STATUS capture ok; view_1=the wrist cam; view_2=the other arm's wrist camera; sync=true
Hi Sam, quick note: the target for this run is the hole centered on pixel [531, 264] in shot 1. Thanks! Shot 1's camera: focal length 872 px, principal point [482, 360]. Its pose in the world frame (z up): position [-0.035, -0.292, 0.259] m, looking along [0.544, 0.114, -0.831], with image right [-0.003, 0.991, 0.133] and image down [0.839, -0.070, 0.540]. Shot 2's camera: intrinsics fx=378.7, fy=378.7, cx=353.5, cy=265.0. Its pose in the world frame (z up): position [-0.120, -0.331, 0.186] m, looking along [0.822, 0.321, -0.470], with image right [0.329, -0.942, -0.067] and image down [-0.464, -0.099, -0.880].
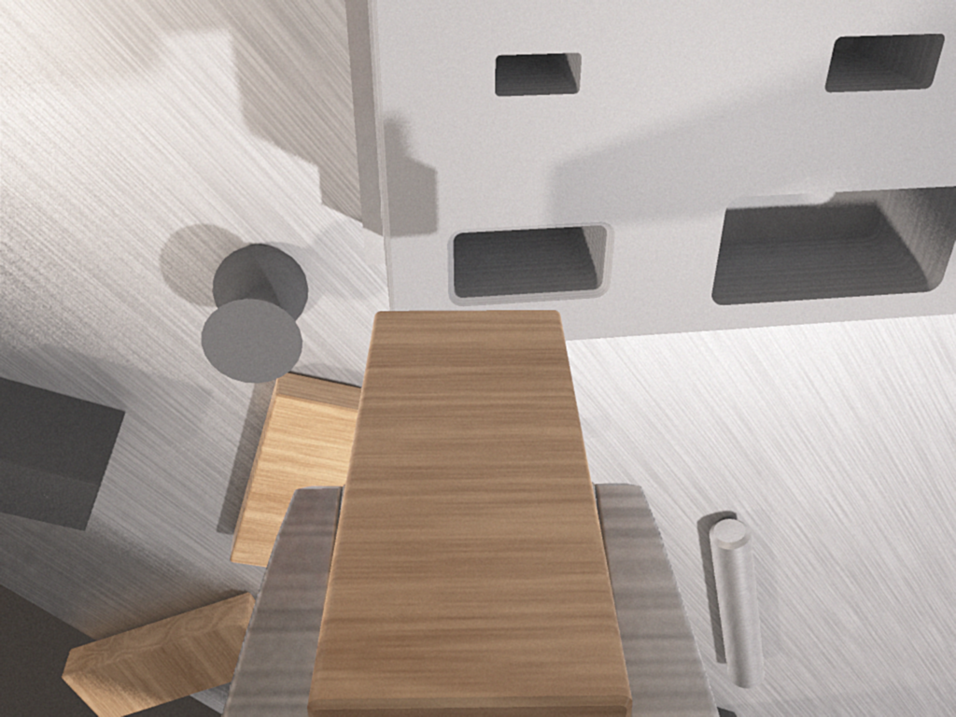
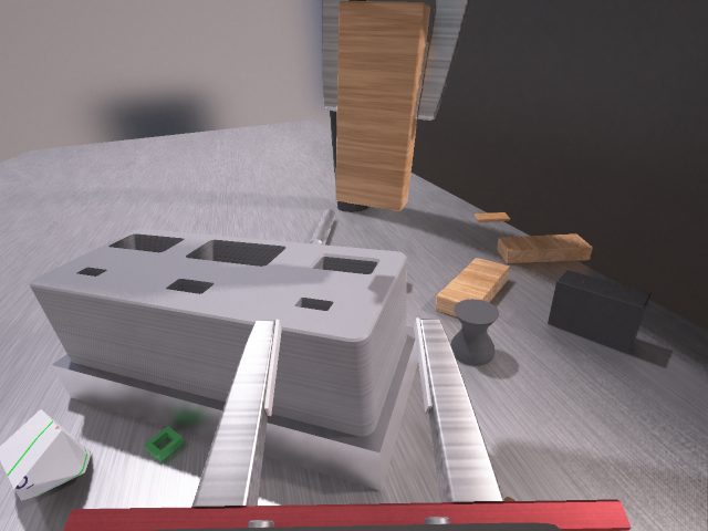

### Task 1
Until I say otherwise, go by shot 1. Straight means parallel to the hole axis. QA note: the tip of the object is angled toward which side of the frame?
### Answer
Right
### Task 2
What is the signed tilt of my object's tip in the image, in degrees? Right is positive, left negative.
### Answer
6.4°
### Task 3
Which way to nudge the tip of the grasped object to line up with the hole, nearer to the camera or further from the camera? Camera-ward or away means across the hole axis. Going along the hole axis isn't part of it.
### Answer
further
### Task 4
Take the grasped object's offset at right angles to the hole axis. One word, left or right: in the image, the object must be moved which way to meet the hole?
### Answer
right
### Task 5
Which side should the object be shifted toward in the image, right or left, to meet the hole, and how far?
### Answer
Right, 17 mm
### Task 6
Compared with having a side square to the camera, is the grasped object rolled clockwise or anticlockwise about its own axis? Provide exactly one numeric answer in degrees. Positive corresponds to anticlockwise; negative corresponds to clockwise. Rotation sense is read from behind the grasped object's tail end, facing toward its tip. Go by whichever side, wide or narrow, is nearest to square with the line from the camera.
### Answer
0.0
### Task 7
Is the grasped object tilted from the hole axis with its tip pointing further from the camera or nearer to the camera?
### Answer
further
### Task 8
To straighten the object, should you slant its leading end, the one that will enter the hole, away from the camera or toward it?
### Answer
toward
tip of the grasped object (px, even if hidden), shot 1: [467, 343]
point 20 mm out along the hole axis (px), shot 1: [548, 308]
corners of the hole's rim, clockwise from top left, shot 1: [453, 235], [609, 227], [603, 292], [454, 301]
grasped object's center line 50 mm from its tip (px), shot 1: [469, 542]
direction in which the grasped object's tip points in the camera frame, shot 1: [-0.02, -0.54, 0.84]
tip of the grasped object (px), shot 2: [371, 201]
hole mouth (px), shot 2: [345, 263]
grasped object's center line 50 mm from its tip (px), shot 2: [379, 89]
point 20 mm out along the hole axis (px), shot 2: [342, 230]
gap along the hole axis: 39 mm
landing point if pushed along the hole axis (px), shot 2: [374, 270]
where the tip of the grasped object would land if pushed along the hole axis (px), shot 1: [446, 250]
